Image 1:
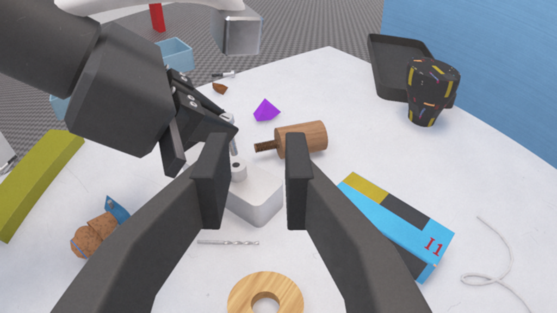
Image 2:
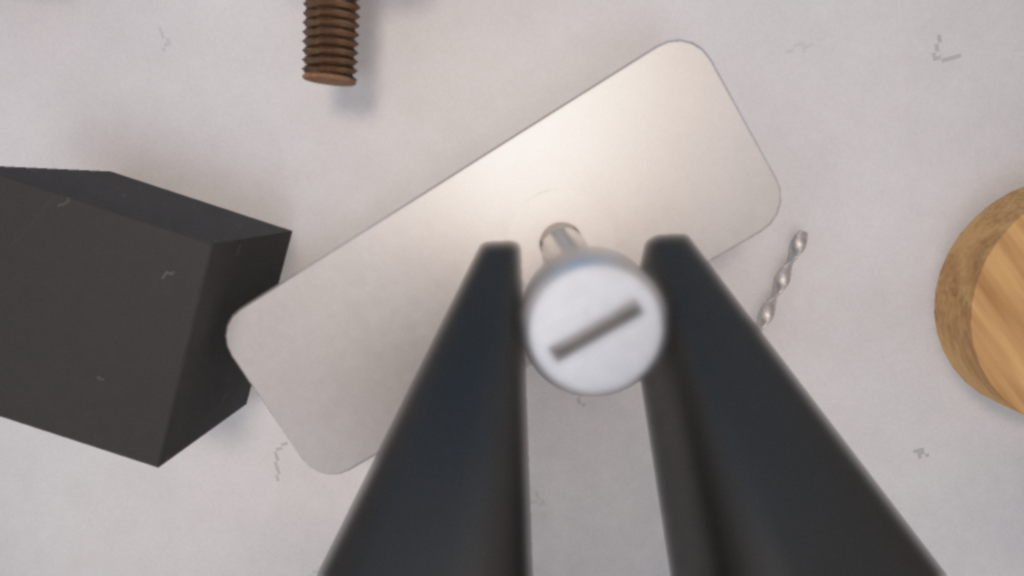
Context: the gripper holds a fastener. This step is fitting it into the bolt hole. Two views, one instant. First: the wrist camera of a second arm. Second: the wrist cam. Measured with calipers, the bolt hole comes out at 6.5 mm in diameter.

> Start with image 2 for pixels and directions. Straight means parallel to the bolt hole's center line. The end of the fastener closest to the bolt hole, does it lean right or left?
It leans left.

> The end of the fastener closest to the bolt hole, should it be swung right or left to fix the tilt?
It should be swung right.

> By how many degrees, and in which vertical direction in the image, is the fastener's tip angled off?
5.0° up
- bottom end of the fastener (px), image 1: (234, 153)
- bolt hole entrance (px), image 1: (235, 164)
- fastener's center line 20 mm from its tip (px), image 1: (229, 133)
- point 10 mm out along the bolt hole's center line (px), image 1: (234, 155)
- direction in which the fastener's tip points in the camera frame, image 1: [0.09, 0.71, 0.70]
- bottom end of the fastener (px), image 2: (563, 249)
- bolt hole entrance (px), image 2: (561, 243)
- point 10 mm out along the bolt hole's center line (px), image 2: (563, 249)
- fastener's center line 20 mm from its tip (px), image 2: (577, 284)
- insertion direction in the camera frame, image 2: [0.04, -0.15, 0.99]
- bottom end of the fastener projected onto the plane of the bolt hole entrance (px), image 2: (561, 242)
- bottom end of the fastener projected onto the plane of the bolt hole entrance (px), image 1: (236, 164)

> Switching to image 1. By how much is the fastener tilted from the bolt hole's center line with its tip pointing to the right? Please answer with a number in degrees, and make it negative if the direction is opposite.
4.6

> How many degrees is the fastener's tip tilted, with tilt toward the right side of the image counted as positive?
4.6°
